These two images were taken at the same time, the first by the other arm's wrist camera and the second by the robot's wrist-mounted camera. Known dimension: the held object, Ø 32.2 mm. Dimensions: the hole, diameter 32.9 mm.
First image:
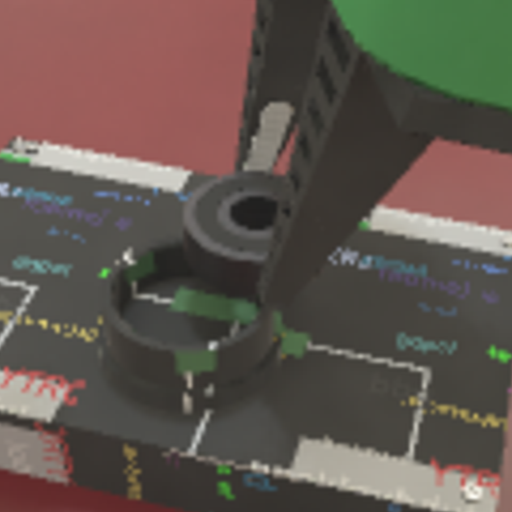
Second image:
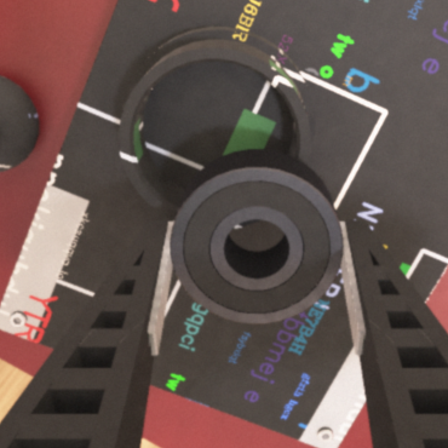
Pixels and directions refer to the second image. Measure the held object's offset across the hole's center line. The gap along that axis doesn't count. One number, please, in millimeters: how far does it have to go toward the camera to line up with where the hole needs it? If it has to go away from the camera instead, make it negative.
+15.4 mm
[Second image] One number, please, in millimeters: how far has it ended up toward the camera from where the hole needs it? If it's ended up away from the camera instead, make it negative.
-15.4 mm
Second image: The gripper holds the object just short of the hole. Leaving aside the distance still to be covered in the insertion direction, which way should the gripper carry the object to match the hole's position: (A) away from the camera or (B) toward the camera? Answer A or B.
B
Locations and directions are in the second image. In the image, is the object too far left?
No
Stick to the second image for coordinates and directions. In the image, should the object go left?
Yes
